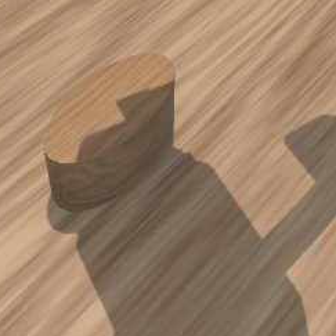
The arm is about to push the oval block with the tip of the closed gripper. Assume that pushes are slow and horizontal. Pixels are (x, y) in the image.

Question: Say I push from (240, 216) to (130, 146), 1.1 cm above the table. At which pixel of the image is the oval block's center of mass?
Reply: (113, 129)

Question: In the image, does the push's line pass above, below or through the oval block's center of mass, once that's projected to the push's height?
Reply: Through it

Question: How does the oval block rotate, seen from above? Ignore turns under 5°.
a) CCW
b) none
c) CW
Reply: b
